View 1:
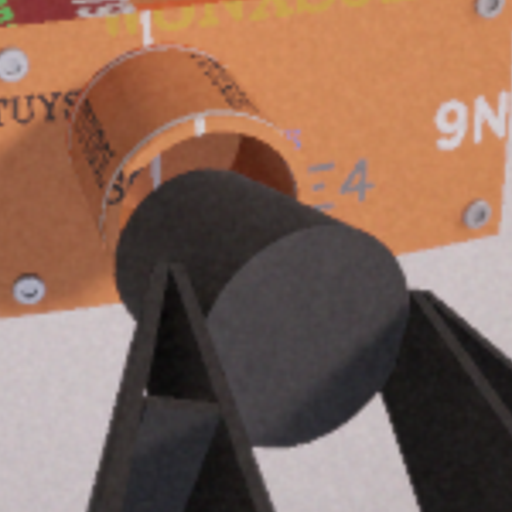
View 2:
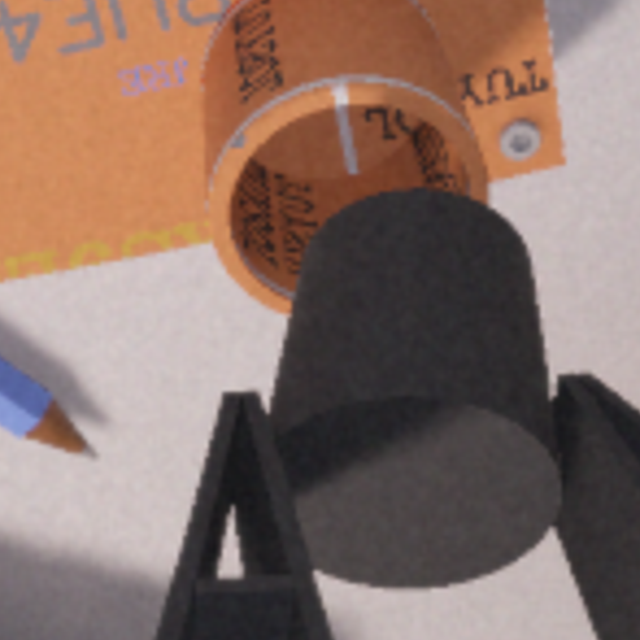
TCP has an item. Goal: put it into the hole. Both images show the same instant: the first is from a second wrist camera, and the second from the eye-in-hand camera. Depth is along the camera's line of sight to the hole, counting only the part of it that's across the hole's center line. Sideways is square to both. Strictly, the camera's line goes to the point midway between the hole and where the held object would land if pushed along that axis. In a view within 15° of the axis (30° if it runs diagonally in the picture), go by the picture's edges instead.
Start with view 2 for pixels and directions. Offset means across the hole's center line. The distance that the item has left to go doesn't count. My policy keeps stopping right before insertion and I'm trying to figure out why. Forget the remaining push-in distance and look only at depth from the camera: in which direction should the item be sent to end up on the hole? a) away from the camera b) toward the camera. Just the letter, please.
b

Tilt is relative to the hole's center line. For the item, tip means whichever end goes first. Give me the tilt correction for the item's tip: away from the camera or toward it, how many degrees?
Away from the camera, 6°

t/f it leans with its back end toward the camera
false

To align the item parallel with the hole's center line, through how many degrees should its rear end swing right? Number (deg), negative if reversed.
10

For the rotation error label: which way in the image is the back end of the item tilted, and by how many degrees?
Left, 10°
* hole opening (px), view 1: (211, 217)
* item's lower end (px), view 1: (198, 254)
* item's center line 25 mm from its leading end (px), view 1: (301, 335)
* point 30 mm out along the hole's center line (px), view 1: (284, 339)
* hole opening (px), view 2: (350, 211)
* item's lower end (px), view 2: (416, 278)
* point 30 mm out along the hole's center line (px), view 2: (388, 404)
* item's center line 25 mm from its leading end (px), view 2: (407, 486)
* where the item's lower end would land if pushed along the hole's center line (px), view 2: (399, 213)
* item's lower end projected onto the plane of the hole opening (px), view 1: (175, 212)
